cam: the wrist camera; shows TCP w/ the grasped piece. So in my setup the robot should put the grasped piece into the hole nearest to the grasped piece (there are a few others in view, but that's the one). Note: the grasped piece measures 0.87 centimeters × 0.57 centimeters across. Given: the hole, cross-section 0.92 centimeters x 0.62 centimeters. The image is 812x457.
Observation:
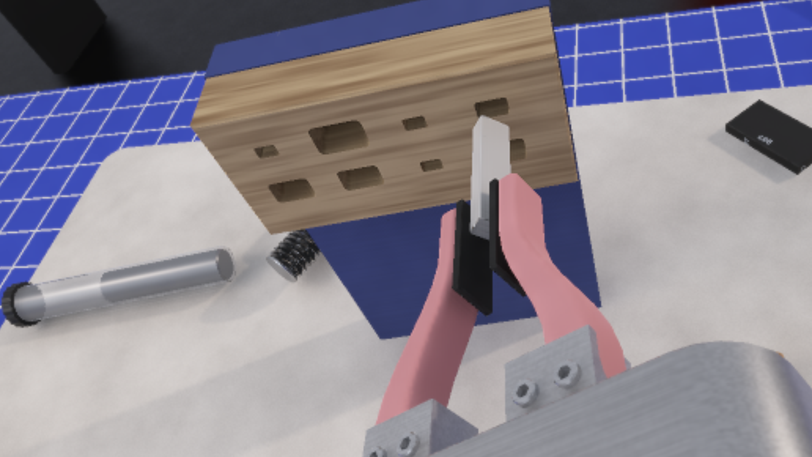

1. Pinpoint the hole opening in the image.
(492, 108)
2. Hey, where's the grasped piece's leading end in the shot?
(491, 127)
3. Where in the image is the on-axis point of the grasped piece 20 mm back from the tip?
(491, 173)
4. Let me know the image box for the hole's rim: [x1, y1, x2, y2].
[473, 96, 510, 119]
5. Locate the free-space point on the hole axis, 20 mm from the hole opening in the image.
(495, 159)
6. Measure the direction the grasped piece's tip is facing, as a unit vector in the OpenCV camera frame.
[0.00, -0.68, 0.74]
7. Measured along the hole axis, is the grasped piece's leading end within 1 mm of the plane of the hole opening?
no
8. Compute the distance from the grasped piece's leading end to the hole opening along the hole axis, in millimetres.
6 mm
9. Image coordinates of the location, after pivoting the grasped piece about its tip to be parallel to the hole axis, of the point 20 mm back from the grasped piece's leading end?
(494, 181)
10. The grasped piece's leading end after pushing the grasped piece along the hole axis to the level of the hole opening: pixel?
(490, 113)
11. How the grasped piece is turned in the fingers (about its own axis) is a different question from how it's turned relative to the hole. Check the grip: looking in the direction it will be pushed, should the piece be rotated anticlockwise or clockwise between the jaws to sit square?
It should be rotated clockwise between the jaws.
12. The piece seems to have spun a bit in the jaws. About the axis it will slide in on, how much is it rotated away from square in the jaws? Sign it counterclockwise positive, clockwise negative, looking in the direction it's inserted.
25°
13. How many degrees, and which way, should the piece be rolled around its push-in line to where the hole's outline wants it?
39° counterclockwise.
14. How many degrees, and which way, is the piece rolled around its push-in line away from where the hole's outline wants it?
39° clockwise.
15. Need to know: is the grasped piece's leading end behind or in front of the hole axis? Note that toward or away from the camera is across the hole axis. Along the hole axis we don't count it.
behind
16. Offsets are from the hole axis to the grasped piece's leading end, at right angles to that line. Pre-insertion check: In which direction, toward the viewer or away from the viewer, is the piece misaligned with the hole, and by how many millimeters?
Away from the viewer, 2 mm
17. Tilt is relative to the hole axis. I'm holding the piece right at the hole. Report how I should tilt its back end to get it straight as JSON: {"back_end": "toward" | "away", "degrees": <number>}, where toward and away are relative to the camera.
{"back_end": "away", "degrees": 8}
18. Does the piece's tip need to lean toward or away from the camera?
It needs to lean toward the camera.
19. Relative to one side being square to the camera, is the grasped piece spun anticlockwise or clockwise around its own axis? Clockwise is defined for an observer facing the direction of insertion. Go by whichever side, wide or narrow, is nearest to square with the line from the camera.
clockwise
